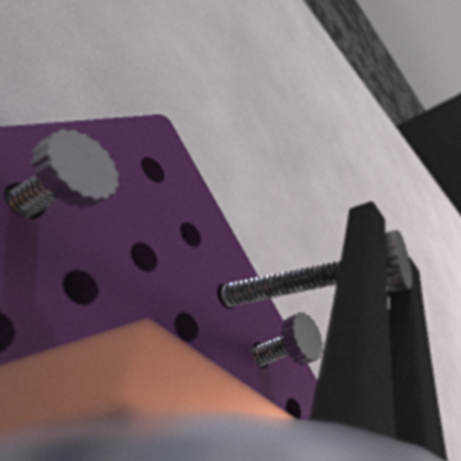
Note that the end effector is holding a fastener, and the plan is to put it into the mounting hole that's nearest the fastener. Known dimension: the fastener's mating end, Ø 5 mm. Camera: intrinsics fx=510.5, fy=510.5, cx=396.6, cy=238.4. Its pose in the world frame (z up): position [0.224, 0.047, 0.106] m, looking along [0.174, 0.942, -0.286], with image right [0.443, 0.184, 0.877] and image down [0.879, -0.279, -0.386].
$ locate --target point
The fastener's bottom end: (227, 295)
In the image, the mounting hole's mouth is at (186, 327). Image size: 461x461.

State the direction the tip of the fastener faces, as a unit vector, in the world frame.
[-0.21, -0.06, -0.98]
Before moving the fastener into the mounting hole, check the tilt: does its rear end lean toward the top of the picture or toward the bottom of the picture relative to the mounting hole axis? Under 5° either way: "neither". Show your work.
Tip at (227, 295)
30 mm back along its center line: (363, 267)
If it were straight, that would be at (349, 240)
The difference has a component of 30.9 px toward the bottom of the picture
At about 5.11 px/mm, that's 30.9 / 5.11 = 6.0 mm
Its rear end leans asin(6.0 / 30) = 12° that way, so its tip points toward the top of the picture
Final answer: Down
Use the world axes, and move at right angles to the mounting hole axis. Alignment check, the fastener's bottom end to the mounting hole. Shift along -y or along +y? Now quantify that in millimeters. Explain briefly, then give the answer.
Move toward the bottom of the picture ≈ 2.6 mm, along [0.99, -0.16, 0.00]
Move to the far side ≈ -4.1 mm, along [0.16, 0.99, 0.00]
y: 2.6 × -0.16 + -4.1 × 0.99 = -4.5 mm
Final answer: -y, 4.5 mm
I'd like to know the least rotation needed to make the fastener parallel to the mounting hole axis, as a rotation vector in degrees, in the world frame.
[3, -12, 0]
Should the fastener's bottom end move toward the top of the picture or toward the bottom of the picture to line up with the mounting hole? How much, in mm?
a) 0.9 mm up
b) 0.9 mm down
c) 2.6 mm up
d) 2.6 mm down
d
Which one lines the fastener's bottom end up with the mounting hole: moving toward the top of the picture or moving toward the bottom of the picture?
Down
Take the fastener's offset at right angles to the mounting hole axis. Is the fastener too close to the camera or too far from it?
Too far
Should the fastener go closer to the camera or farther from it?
Closer
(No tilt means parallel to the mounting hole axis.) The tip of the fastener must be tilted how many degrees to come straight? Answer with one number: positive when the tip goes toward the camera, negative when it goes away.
-5°
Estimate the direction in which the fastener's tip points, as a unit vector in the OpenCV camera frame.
[-0.96, 0.20, 0.19]
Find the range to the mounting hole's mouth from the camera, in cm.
11.6 cm
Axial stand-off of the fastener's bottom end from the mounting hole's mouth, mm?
9.1 mm
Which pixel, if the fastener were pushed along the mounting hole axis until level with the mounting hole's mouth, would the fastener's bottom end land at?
(194, 310)
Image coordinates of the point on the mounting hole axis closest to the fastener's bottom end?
(221, 312)
